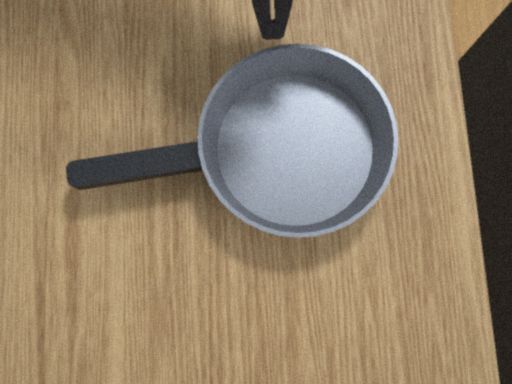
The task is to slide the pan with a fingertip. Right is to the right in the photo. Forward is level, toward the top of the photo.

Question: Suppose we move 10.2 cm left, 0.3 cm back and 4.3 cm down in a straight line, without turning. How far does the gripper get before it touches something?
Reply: All the way
